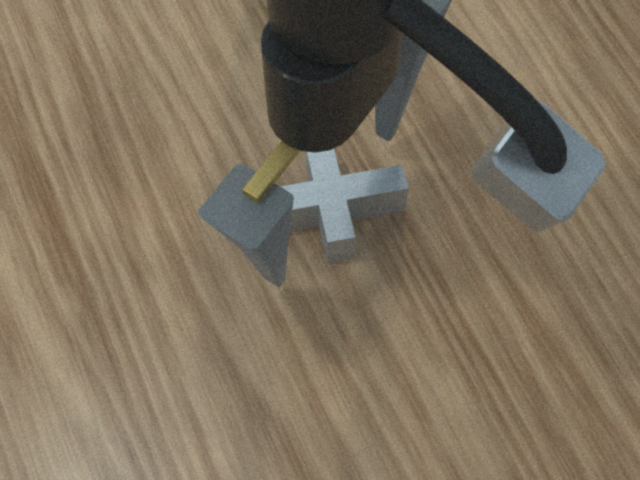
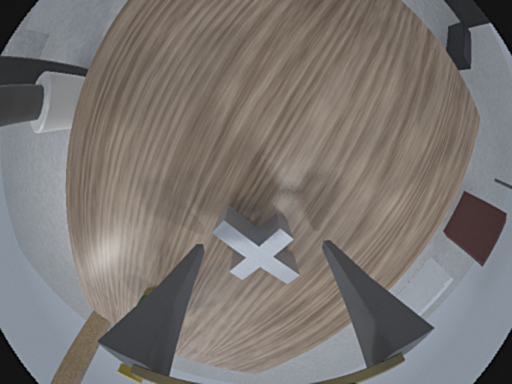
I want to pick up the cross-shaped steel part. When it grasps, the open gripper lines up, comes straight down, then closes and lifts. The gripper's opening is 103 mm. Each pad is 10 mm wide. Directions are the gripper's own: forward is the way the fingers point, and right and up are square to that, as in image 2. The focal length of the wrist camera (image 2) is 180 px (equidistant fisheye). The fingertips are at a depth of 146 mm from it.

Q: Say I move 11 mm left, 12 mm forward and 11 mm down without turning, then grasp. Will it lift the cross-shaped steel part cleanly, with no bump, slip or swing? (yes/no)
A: yes

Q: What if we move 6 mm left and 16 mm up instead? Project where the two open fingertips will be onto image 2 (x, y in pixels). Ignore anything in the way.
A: [194, 231] and [319, 228]

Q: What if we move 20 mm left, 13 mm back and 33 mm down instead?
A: [187, 282] and [299, 283]
